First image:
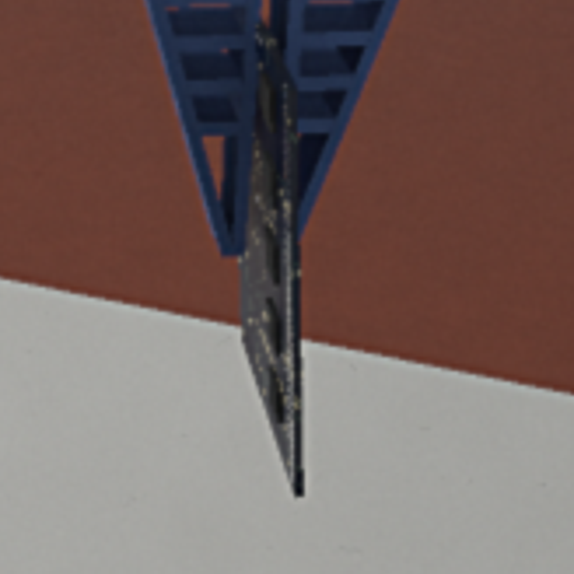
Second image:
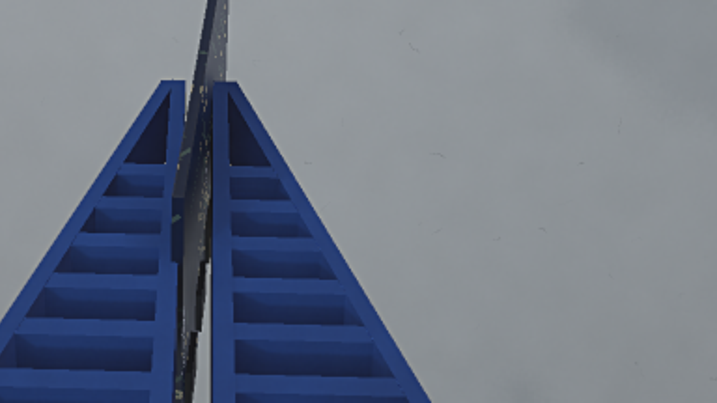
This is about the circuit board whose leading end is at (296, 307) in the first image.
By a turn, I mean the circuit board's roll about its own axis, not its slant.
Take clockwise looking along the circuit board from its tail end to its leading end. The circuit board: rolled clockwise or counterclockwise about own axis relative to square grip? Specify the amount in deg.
clockwise, 5°
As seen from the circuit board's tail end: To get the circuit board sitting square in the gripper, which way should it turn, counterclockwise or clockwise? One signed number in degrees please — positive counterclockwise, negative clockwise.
5
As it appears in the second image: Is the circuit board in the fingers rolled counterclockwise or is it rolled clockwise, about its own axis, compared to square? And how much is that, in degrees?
clockwise, 5°
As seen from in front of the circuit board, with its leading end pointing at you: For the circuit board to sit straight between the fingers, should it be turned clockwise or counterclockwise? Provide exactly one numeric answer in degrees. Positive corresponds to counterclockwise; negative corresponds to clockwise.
-5
